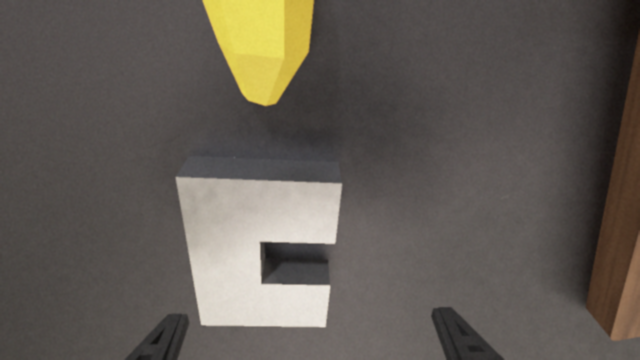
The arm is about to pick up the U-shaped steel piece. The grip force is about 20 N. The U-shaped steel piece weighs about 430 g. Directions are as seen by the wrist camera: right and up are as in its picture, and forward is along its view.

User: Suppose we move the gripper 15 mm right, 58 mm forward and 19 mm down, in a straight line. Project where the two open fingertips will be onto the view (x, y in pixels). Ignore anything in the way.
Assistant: (258, 310) and (424, 306)

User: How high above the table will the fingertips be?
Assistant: -6 mm

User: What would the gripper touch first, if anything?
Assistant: The U-shaped steel piece

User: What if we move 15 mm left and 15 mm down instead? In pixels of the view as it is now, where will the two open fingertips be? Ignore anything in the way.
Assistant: (146, 359) and (390, 352)

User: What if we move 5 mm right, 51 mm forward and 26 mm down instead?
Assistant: (237, 329) and (410, 324)
